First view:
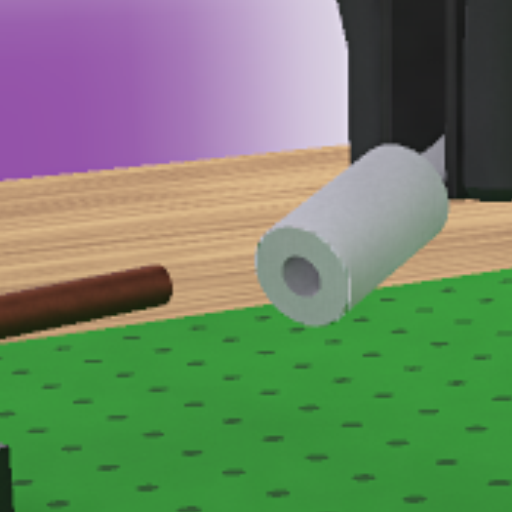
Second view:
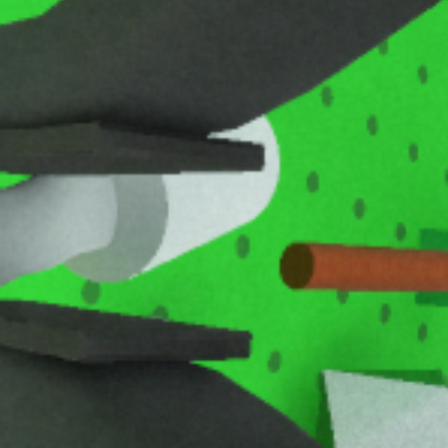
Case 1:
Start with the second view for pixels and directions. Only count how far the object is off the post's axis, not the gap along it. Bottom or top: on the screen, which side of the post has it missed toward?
top
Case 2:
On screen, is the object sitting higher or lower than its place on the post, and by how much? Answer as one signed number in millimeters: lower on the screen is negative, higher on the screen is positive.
+10 mm
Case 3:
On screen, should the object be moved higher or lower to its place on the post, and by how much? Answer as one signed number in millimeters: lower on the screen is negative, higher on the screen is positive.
-10 mm
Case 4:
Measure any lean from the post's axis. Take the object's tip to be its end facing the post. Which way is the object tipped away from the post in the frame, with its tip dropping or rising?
rising
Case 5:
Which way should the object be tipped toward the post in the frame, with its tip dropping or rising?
dropping
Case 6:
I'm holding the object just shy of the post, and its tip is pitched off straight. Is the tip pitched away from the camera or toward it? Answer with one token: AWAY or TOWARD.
AWAY
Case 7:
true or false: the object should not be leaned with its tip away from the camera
true
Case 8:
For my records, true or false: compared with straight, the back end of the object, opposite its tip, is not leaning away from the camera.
True
